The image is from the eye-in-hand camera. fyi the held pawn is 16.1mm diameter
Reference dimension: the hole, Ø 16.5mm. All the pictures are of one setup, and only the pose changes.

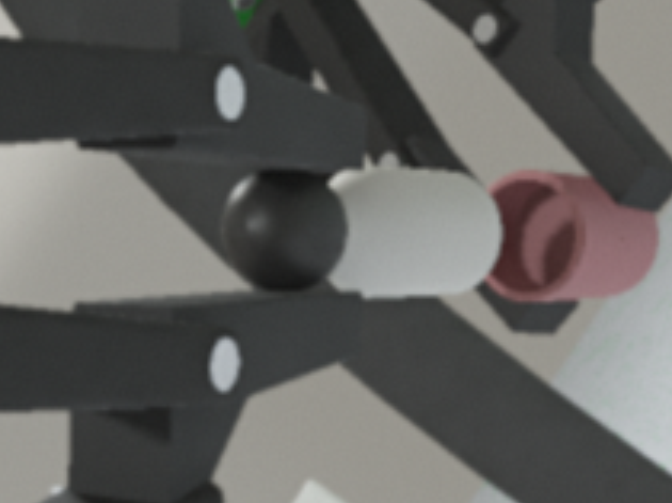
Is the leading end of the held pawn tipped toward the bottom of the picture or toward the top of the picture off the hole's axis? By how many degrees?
0°
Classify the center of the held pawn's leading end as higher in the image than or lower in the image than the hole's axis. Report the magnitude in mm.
0.2 mm higher
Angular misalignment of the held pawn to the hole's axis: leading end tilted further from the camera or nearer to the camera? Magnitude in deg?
0°
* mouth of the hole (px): (524, 235)

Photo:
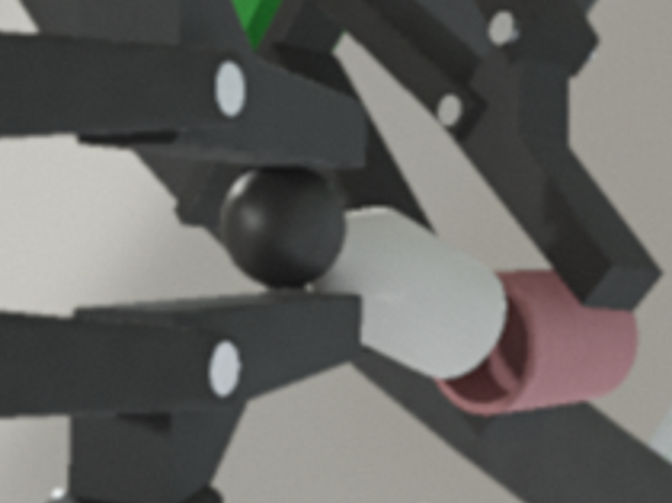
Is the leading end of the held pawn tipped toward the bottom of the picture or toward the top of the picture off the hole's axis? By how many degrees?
21° down
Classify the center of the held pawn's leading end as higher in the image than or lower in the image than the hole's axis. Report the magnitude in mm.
3.2 mm higher
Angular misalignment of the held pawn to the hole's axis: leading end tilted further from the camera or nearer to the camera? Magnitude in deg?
3° further
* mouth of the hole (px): (477, 342)

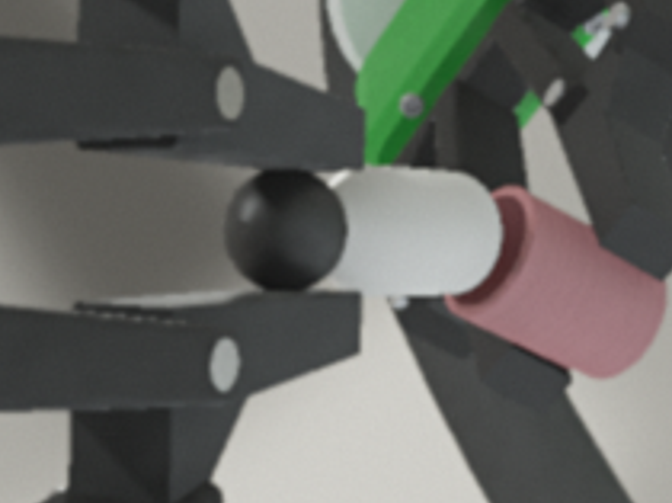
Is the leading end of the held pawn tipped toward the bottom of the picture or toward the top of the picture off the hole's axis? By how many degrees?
14° up
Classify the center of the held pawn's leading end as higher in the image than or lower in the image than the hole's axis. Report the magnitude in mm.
0.1 mm lower
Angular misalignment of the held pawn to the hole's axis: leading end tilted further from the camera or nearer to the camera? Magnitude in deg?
30° further
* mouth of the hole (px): (485, 250)

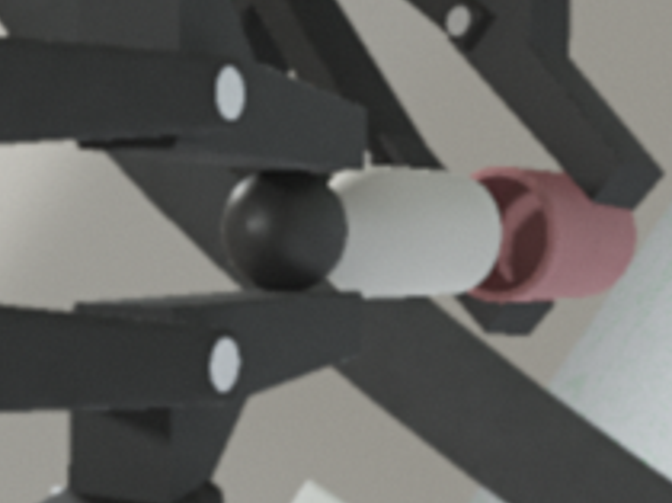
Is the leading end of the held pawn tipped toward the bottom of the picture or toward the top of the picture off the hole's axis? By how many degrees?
0°
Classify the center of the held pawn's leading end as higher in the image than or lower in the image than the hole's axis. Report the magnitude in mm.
0.0 mm
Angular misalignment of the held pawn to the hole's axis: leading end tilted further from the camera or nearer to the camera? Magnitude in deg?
0°
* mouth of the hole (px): (495, 233)

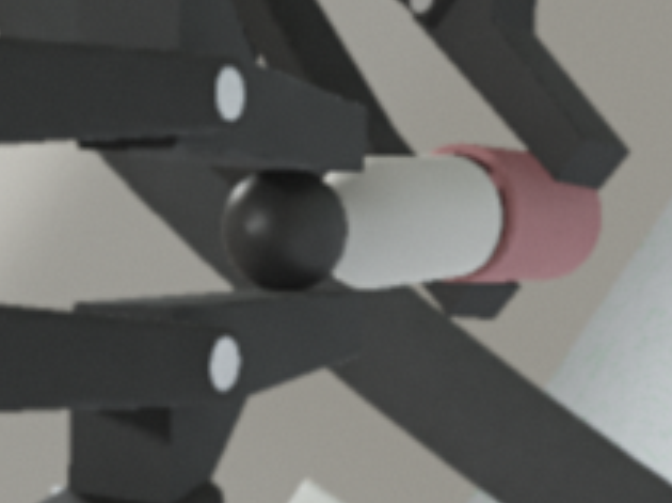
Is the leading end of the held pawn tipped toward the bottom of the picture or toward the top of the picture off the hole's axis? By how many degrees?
4° up
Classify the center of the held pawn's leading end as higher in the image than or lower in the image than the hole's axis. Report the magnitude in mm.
0.4 mm lower
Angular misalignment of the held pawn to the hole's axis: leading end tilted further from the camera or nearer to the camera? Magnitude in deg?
0°
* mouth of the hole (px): (455, 212)

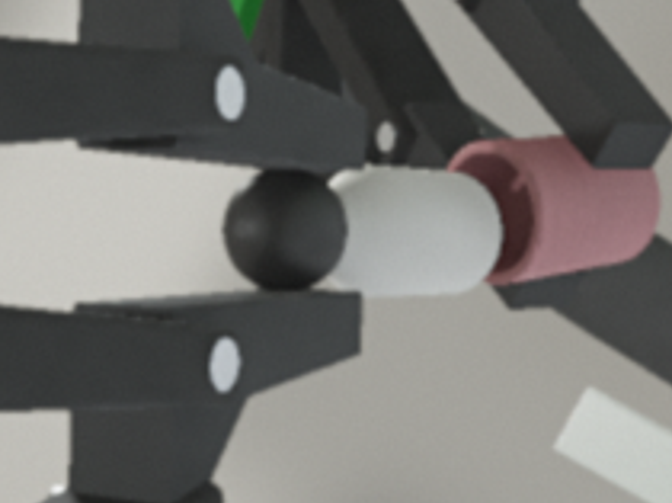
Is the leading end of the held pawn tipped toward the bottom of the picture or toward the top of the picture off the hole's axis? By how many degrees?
6° down
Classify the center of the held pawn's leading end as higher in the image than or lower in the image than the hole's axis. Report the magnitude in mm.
1.9 mm lower
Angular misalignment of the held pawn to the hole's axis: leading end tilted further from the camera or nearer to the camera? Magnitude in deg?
13° further
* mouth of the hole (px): (487, 213)

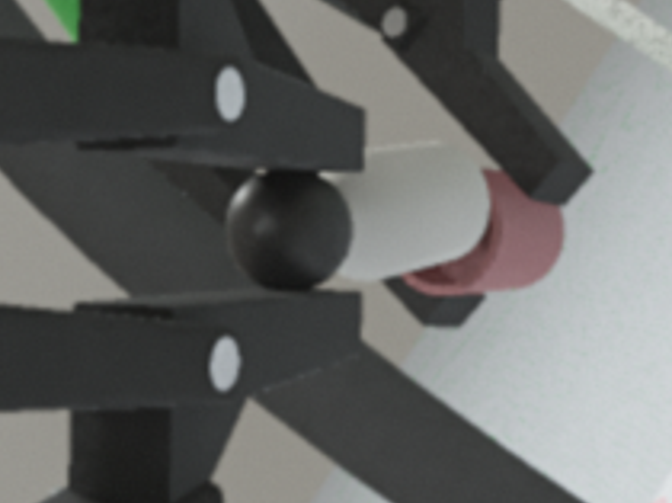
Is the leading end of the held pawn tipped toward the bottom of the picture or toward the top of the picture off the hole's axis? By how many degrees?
7° up
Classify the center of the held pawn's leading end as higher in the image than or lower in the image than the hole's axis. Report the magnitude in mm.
3.9 mm higher
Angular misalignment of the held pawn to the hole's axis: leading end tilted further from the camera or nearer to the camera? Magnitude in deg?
3° nearer
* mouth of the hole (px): (440, 229)

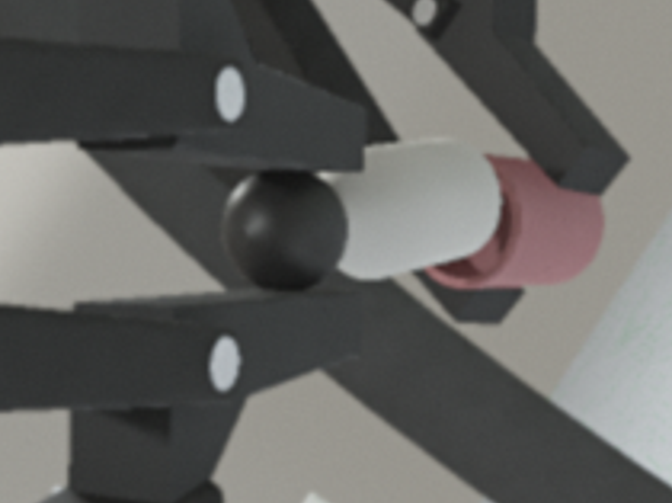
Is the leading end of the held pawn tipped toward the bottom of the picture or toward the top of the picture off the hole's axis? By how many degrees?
8° up
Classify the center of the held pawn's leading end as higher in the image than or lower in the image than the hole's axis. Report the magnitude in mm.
3.0 mm higher
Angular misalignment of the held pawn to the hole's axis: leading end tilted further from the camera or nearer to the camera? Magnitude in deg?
0°
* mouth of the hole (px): (460, 219)
